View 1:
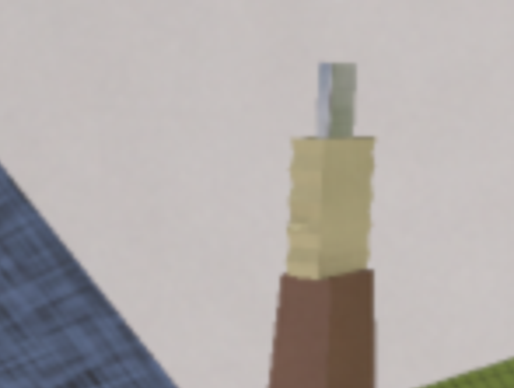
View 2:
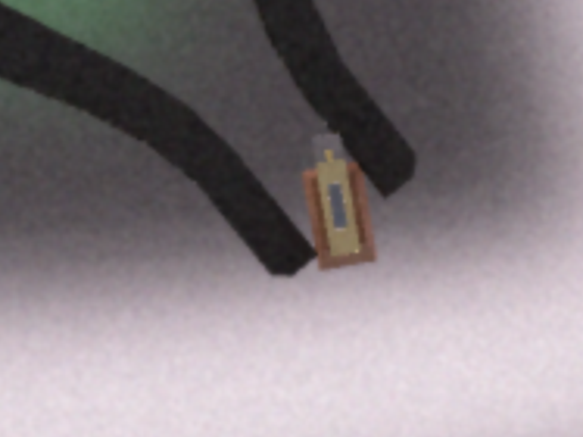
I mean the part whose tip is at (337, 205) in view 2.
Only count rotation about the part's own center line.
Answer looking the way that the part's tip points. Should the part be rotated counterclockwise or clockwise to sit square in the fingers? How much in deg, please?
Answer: Clockwise, 29°

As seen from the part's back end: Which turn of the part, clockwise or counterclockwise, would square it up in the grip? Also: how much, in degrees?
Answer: Clockwise, 29°

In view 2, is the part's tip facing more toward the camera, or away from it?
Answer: Toward
